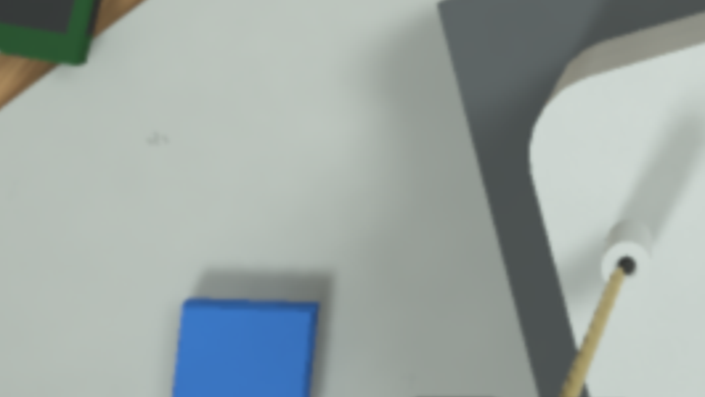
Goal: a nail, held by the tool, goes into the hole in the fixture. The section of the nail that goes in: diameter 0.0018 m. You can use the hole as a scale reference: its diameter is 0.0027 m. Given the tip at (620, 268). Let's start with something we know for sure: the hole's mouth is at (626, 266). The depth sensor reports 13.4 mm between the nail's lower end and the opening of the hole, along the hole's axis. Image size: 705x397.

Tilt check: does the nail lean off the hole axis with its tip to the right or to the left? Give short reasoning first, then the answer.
Tip at (620, 268)
30 mm back along its center line: (573, 384)
If it were straight, that would be at (607, 364)
The difference has a component of 31.3 px to the left
At about 9.82 px/mm, that's 31.3 / 9.82 = 3.2 mm
Its rear end leans asin(3.2 / 30) = 6° that way, so its tip points to the right
=> Right

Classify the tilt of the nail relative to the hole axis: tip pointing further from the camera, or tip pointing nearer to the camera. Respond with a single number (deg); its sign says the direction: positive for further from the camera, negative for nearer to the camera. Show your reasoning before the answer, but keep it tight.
If it were straight, the nail would be seen about 18° from end-on
It's seen about 23° from end-on
Its rear end leans 23 - 18 = 5° further from the camera, so its tip points nearer to the camera
=> -5

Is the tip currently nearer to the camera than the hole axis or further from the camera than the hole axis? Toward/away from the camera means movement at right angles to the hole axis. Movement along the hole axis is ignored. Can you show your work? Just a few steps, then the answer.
Tip at (620, 268), hole at (626, 266)
Gap along the axis ≈ 13.4 mm
Pushed straight in, it lands at (625, 236)
Its miss has a component of 30.3 px nearer to the camera
Scale that way ≈ 7.48 px/mm
Offset = 30.3 / 7.48 = 4.1 mm
=> Nearer

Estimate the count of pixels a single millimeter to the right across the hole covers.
7.3
